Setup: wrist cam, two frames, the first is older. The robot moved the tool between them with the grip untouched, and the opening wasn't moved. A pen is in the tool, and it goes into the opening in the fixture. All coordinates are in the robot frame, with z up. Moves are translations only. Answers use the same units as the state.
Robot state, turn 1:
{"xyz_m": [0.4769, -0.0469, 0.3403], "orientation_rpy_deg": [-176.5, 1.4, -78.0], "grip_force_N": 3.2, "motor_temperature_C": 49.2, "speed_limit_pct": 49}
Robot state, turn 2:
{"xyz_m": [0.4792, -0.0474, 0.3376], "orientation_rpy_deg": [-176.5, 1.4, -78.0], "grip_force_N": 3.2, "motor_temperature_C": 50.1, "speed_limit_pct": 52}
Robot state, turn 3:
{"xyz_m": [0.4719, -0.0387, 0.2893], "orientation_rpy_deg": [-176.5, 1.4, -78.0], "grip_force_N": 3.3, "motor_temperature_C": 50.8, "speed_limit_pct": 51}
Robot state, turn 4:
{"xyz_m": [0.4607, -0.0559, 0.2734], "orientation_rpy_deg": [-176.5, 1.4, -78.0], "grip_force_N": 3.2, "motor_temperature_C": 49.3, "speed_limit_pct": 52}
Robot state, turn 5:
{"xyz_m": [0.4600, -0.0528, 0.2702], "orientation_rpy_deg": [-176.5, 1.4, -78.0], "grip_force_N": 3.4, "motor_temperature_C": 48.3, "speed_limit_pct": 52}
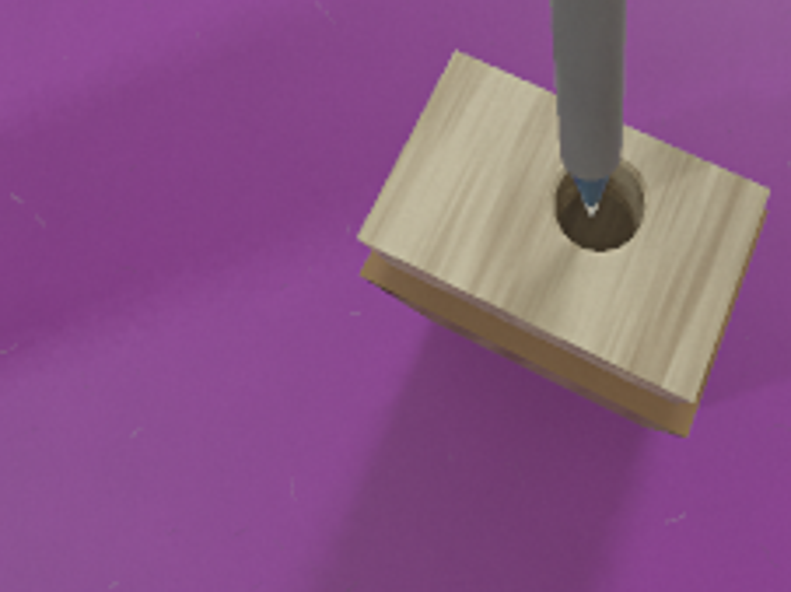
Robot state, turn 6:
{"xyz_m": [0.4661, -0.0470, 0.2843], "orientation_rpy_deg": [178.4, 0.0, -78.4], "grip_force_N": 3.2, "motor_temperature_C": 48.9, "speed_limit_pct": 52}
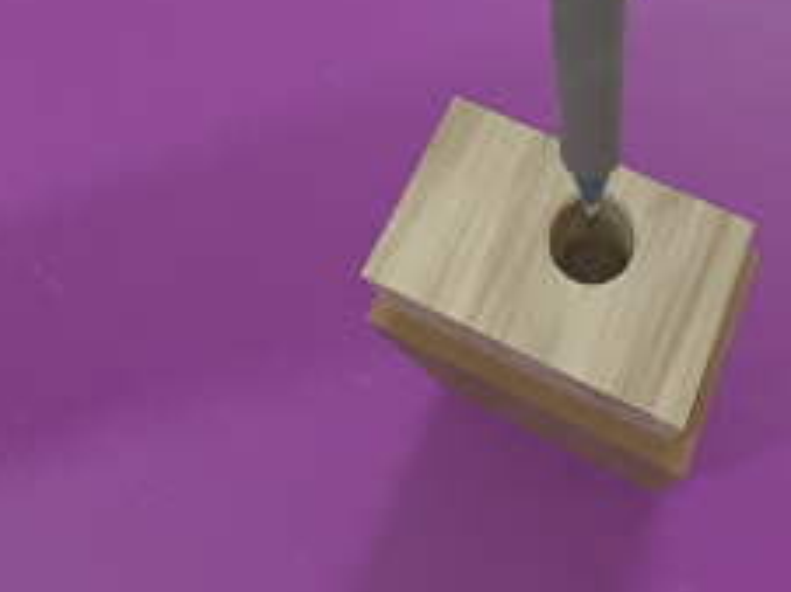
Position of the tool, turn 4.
[0.4607, -0.0559, 0.2734]
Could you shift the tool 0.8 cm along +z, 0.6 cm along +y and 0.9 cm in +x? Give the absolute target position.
[0.4751, -0.0410, 0.2923]
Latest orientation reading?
[178.4, 0.0, -78.4]
